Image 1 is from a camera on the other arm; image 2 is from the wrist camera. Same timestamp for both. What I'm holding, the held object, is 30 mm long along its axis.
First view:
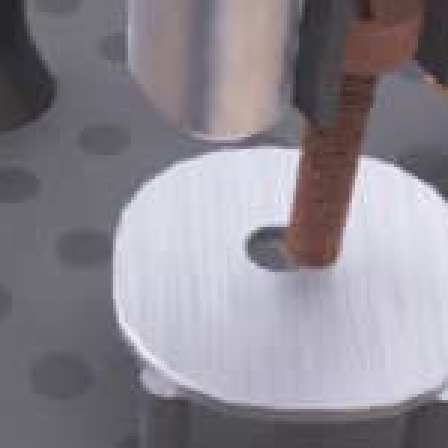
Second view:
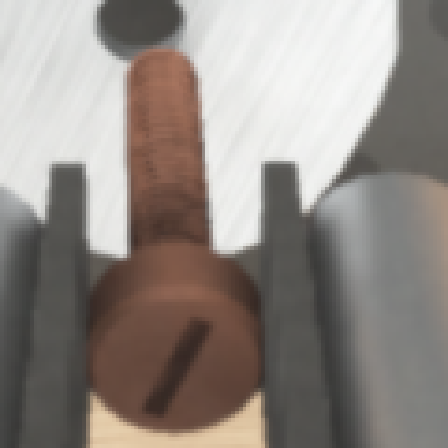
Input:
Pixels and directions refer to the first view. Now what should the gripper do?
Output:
Move the held object 3 mm left and 2 mm away from the camera. Then slide it straight in.

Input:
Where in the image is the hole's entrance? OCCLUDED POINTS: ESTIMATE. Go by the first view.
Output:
x=279, y=248

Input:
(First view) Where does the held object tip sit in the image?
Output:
x=311, y=251

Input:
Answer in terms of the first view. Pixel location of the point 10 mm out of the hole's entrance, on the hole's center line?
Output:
x=288, y=174

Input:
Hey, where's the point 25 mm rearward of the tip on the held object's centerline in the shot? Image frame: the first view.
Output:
x=351, y=43

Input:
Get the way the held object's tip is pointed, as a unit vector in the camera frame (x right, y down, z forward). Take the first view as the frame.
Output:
[-0.04, 0.66, 0.75]

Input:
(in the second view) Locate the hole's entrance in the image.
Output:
x=140, y=23

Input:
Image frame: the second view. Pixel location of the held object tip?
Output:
x=161, y=77

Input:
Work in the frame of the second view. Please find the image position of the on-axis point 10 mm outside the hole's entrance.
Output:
x=138, y=99

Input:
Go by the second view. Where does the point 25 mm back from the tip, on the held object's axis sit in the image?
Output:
x=173, y=310

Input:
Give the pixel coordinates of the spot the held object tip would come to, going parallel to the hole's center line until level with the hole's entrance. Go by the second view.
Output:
x=161, y=63

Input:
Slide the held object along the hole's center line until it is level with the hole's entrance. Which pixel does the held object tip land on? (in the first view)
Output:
x=309, y=265
